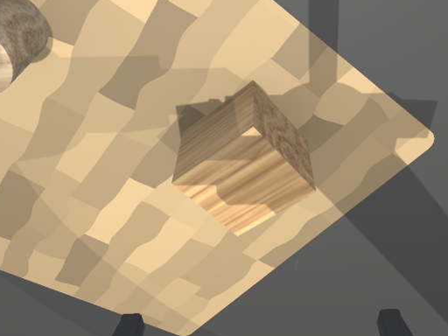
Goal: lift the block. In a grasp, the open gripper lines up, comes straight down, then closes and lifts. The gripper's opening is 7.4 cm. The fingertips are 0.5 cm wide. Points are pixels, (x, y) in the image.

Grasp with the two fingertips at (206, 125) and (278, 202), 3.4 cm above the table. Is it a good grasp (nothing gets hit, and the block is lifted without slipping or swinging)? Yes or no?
Yes
